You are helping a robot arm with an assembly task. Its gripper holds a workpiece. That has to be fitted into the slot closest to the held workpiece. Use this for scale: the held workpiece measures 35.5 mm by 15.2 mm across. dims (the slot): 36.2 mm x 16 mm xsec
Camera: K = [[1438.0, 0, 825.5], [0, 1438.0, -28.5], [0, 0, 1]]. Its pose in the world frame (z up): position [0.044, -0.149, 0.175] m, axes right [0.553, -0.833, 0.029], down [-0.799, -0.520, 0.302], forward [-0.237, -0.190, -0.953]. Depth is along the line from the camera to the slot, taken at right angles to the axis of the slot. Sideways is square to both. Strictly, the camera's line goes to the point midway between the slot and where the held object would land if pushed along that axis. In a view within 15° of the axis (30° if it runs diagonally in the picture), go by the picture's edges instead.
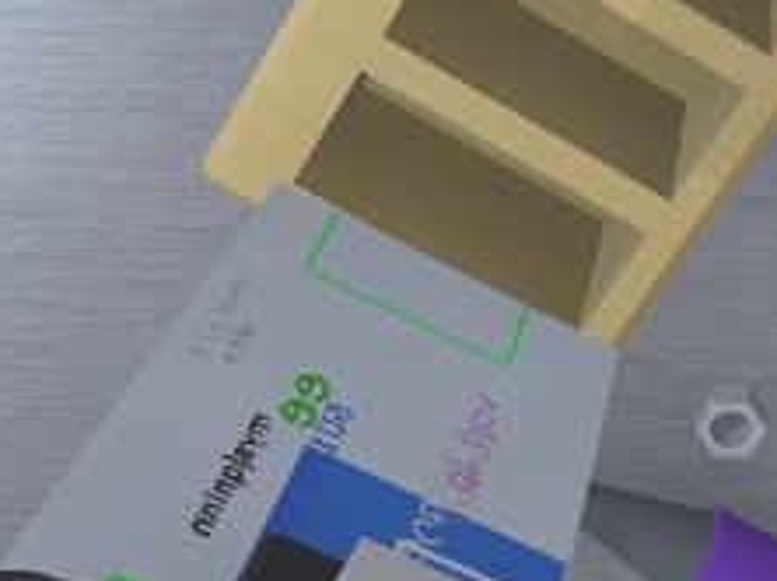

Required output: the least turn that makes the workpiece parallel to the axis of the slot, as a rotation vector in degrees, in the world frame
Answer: [0, 5, 0]
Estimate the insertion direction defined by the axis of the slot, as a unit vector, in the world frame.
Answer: [0.00, 0.00, -1.00]
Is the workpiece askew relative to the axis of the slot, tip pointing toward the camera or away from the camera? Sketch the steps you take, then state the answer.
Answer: Tip at (418, 323)
20 mm back along its center line: (352, 468)
If it were straight, that would be at (360, 454)
The difference has a component of 16.3 px away from the camera
At about 10.3 px/mm, that's 16.3 / 10.3 = 1.6 mm
Its back end leans asin(1.6 / 20) = 5° that way, so its tip points toward the camera
Final answer: toward
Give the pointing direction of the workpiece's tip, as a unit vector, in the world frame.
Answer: [0.08, 0.01, -1.00]
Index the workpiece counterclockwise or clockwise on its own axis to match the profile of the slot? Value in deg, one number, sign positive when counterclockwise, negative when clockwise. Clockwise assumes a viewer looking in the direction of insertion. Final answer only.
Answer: -2
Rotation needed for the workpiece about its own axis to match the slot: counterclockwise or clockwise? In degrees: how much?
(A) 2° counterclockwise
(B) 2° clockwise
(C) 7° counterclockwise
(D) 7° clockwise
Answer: B
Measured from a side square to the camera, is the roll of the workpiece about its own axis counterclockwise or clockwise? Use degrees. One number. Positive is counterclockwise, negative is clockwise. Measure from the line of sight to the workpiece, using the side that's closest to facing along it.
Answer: -5
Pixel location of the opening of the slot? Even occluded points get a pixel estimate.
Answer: (472, 208)
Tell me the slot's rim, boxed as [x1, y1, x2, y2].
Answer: [292, 70, 648, 338]
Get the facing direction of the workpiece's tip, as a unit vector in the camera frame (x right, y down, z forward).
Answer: [0.01, -0.37, 0.93]
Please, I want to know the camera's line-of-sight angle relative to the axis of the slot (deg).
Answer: 29°
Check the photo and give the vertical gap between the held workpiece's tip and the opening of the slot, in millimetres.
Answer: 24.1 mm
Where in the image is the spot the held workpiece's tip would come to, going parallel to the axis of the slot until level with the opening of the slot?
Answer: (470, 208)
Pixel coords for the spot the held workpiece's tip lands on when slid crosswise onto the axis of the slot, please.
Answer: (420, 324)
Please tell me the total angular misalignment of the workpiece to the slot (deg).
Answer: 5°
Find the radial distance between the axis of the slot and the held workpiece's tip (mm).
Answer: 0.2 mm
